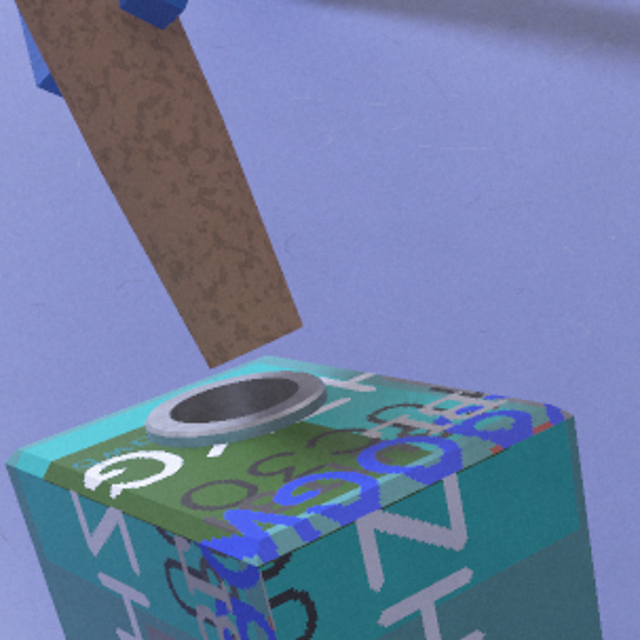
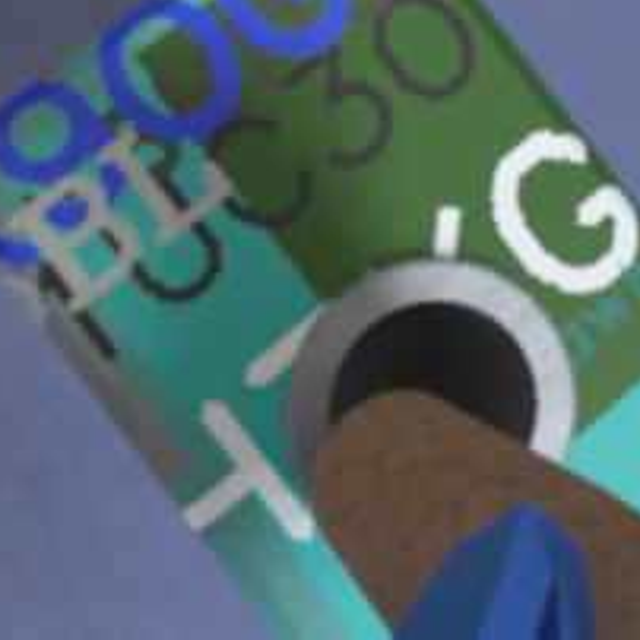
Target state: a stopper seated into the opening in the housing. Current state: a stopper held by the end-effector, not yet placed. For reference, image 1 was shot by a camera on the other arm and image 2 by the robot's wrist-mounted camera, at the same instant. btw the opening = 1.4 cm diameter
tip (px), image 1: [256, 347]
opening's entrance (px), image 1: [234, 399]
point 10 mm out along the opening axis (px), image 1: [210, 307]
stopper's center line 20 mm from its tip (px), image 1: [172, 167]
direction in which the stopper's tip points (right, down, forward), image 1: [0.41, 0.88, 0.25]
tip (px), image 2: [394, 478]
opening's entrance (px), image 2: [434, 408]
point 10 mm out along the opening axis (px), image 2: [456, 423]
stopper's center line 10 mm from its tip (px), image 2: [451, 529]
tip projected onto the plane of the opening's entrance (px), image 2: [387, 470]
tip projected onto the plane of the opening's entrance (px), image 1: [265, 384]
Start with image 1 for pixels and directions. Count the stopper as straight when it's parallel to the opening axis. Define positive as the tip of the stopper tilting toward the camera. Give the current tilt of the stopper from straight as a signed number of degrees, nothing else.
13
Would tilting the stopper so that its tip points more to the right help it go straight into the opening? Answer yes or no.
no
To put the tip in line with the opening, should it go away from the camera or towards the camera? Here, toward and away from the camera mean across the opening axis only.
towards
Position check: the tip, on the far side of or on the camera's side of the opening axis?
far side
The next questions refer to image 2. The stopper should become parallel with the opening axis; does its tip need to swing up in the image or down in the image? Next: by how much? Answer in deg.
10° down
